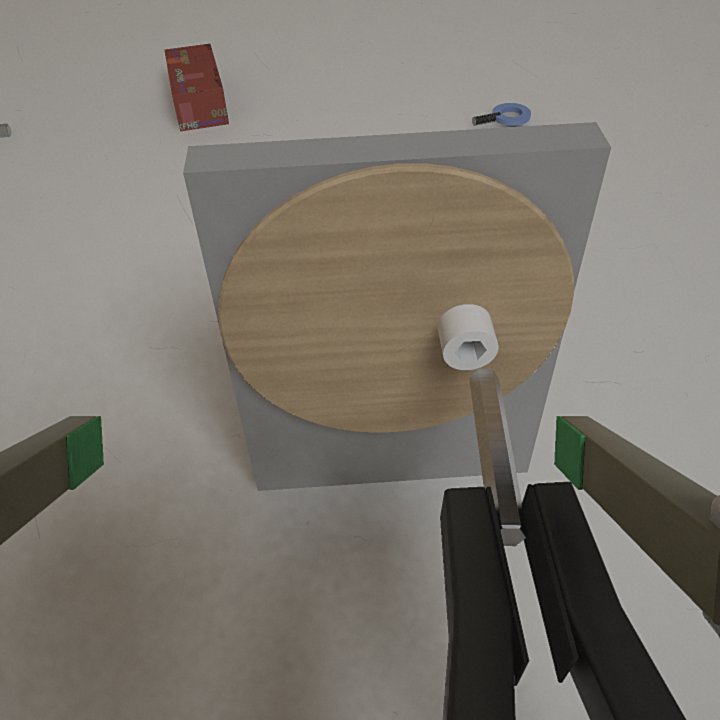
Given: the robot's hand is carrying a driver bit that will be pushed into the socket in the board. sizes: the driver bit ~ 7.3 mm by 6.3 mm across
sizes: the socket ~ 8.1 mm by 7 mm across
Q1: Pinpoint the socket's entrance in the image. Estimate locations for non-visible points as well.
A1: (470, 351)
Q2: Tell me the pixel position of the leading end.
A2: (483, 377)
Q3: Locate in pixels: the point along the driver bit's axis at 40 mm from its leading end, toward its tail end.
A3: (504, 505)
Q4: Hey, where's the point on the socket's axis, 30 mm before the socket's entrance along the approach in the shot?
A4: (494, 449)
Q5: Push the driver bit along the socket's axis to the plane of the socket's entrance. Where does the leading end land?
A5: (479, 360)
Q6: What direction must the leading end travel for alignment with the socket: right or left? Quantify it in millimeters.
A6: left, 2 mm
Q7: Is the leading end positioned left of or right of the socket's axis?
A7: right
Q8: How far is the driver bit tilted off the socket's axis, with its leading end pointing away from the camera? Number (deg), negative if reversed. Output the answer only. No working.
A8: 9
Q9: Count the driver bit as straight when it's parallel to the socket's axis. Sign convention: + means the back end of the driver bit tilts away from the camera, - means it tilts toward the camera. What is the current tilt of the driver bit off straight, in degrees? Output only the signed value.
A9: -9
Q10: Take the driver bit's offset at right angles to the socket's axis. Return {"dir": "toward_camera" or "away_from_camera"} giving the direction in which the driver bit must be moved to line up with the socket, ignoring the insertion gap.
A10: {"dir": "toward_camera"}
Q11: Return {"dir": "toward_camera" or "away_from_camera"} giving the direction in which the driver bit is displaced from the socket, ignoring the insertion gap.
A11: {"dir": "away_from_camera"}
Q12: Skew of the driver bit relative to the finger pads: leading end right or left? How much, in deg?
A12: right, 6°
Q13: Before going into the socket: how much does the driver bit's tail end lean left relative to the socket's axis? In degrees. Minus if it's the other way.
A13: 3
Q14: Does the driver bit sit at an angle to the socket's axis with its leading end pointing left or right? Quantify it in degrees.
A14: right, 3°
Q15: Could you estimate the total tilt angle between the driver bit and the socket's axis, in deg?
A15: 10°
